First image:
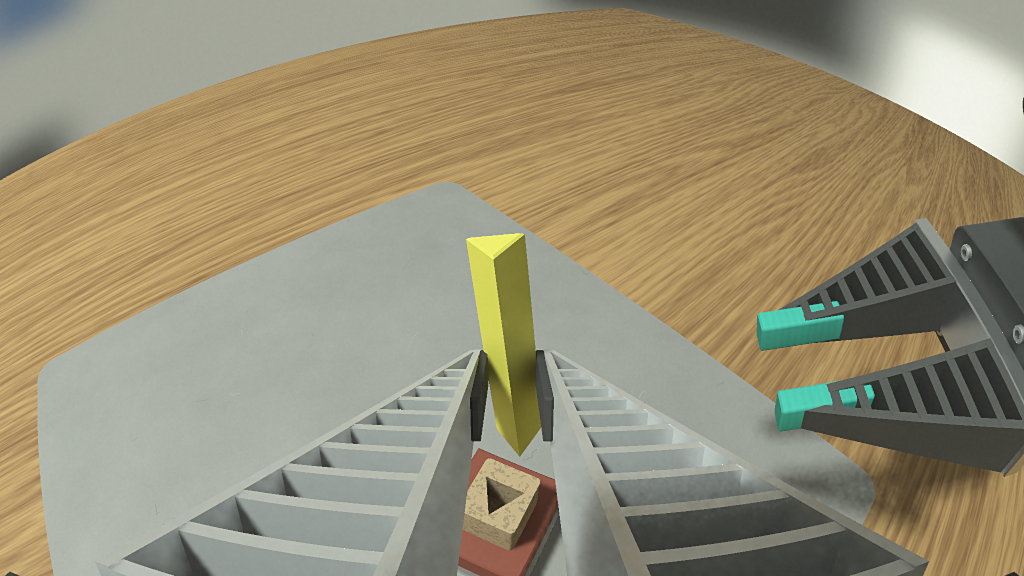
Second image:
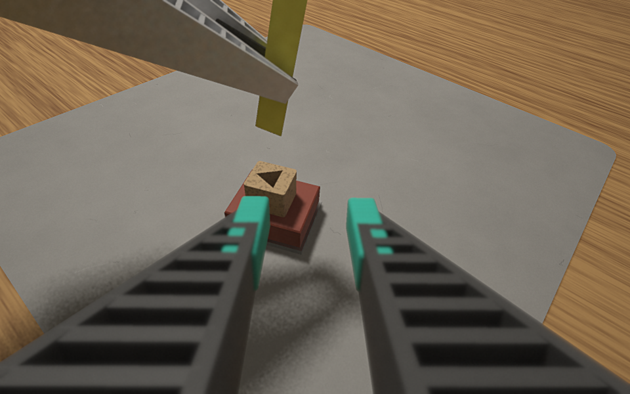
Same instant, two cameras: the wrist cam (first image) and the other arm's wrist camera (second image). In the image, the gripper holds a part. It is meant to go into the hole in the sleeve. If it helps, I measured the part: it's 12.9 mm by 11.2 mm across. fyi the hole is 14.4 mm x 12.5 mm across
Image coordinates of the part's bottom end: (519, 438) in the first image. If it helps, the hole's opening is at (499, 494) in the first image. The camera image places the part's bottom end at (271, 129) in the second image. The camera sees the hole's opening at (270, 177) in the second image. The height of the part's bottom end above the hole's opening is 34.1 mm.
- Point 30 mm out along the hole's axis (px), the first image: (500, 449)
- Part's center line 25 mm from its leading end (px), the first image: (510, 369)
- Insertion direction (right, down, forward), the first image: [-0.03, 0.76, 0.65]
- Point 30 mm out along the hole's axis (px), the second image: (268, 129)
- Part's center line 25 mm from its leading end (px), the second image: (281, 74)
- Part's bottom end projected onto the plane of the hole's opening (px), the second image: (274, 183)
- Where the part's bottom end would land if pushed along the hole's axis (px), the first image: (515, 491)

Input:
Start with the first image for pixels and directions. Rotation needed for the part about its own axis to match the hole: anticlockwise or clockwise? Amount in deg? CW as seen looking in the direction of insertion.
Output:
25° clockwise

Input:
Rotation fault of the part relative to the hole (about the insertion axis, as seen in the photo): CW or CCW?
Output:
CCW

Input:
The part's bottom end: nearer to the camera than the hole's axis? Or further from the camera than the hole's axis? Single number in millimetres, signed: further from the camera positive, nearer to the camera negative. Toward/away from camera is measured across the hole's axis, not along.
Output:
+2

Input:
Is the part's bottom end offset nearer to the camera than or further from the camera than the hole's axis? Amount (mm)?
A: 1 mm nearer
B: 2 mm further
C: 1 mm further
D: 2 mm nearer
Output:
B

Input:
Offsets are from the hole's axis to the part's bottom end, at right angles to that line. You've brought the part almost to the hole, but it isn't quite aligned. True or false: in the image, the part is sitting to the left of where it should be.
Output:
False

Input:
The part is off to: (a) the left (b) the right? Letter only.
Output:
b

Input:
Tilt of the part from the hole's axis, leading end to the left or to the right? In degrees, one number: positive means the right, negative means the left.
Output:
+7

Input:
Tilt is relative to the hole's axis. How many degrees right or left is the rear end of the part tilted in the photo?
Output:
7° left.

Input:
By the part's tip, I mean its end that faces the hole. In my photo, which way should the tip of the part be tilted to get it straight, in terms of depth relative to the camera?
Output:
Away from the camera

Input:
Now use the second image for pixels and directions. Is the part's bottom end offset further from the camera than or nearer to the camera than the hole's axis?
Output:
Nearer
